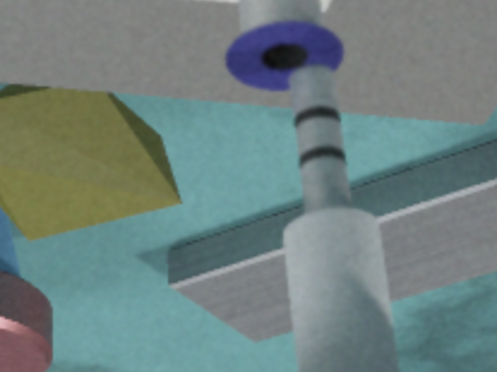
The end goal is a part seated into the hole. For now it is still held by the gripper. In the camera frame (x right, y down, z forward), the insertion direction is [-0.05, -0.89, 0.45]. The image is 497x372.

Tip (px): [311, 72]
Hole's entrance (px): [284, 56]
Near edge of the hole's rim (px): [283, 42]
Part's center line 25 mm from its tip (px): [348, 368]
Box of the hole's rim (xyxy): [260, 42, 308, 70]
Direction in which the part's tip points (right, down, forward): [-0.07, -0.90, 0.43]
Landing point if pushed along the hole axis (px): [309, 52]
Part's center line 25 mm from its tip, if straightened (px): [339, 366]
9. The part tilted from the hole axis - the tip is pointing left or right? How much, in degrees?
Left, 1°
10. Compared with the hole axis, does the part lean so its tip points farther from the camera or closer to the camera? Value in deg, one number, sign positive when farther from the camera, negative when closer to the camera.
-1
